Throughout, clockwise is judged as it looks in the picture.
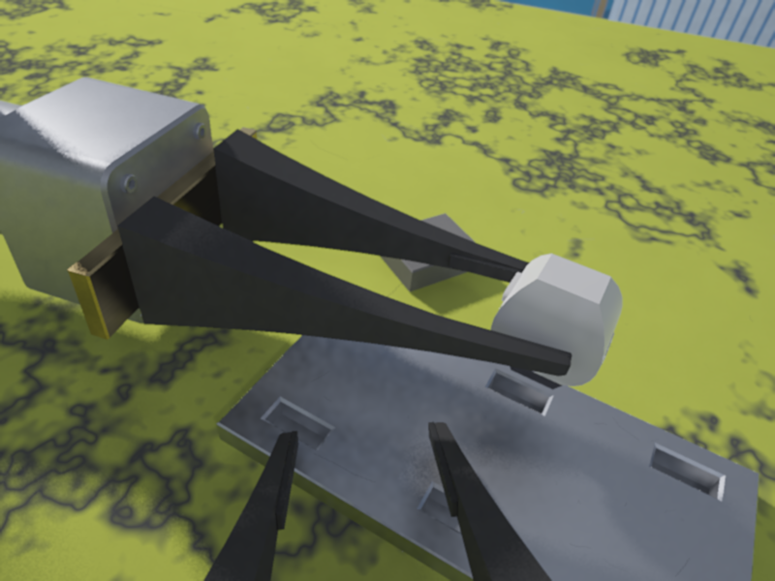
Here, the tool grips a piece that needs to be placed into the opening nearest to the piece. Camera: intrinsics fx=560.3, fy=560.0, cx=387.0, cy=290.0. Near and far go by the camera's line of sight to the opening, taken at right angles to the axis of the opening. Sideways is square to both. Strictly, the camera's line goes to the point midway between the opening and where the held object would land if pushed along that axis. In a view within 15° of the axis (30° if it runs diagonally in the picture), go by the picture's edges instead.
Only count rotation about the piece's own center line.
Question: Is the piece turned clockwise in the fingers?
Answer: yes
